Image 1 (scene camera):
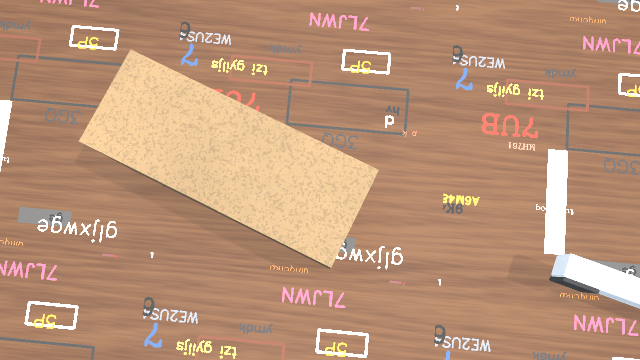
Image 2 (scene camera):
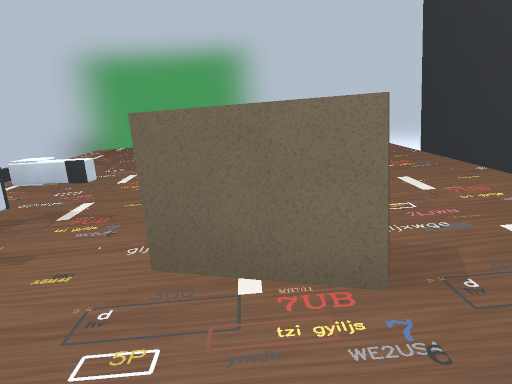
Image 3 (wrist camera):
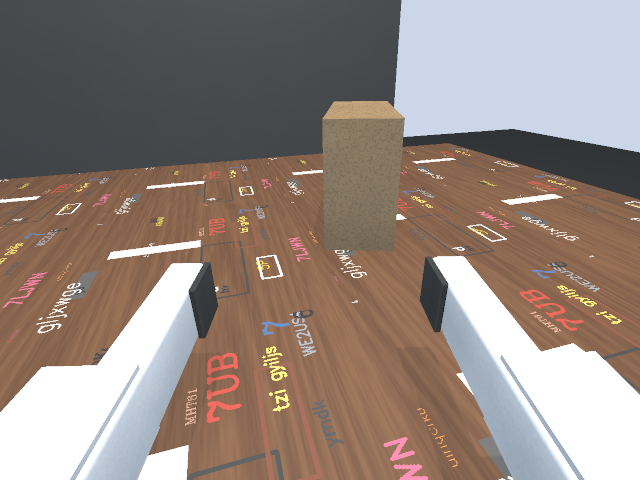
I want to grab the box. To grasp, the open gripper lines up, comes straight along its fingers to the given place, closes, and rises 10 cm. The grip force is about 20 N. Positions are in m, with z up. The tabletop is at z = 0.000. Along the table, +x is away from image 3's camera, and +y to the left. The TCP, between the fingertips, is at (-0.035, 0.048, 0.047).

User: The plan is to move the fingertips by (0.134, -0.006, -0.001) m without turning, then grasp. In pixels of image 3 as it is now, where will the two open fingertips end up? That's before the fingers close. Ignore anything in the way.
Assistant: (272, 184) and (381, 181)

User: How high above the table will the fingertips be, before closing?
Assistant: 0.046 m

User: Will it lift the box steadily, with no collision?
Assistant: No

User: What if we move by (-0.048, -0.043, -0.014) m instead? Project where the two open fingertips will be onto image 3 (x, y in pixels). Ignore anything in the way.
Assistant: (326, 418) and (611, 410)

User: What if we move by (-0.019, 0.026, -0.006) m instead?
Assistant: (127, 331) and (359, 325)
